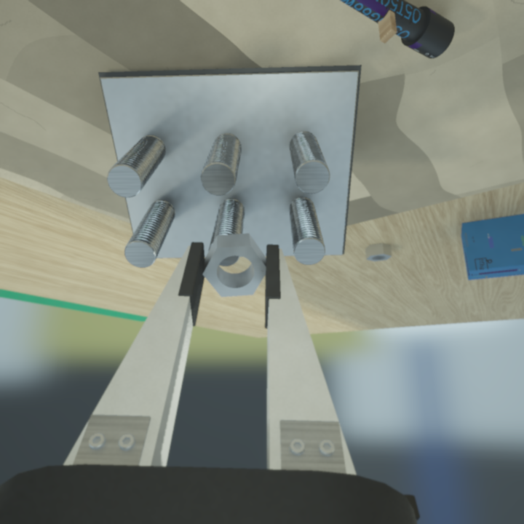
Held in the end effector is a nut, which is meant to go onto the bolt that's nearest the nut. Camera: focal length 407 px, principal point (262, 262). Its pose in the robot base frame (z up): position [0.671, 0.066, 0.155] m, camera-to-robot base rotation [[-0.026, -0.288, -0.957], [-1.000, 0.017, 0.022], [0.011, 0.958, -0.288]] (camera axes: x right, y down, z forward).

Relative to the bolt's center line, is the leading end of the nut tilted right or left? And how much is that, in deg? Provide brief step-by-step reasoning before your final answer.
Leading end at (234, 258)
10 mm back along its center line: (235, 268)
If it were straight, that would be at (233, 269)
The difference has a component of 1.8 px right
At about 2.18 px/mm, that's 1.8 / 2.18 = 0.8 mm
Its tail end leans asin(0.8 / 10) = 5° that way, so its leading end points left
Answer: 5° left
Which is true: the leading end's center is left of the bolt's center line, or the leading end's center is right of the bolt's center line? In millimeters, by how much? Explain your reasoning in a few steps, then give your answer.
Leading end at (234, 258), bolt at (224, 253)
Gap along the axis ≈ 4.0 mm
Pushed straight on, it lands at (235, 253)
Its miss has a component of 10.9 px right
Scale that way ≈ 2.05 px/mm
Offset = 10.9 / 2.05 = 5.3 mm
Answer: 5.3 mm right
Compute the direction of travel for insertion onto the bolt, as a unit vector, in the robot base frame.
[-0.67, 0.00, -0.74]
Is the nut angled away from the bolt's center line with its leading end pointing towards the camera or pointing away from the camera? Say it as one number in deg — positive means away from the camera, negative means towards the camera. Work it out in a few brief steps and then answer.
Leading end at (234, 258)
10 mm back along its center line: (235, 268)
If it were straight, that would be at (233, 269)
The difference has a component of 1.2 px towards the camera
At about 1.83 px/mm, that's 1.2 / 1.83 = 0.7 mm
Its tail end leans asin(0.7 / 10) = 4° that way, so its leading end points away from the camera
Answer: 4
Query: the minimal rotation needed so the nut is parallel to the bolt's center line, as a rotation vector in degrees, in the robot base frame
[-4, -3, 4]
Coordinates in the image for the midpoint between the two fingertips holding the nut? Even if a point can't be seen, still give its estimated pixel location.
(235, 258)
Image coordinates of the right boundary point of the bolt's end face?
(238, 255)
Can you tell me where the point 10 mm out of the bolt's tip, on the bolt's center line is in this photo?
(222, 264)
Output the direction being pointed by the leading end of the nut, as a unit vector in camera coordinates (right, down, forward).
[-0.08, -0.48, 0.88]
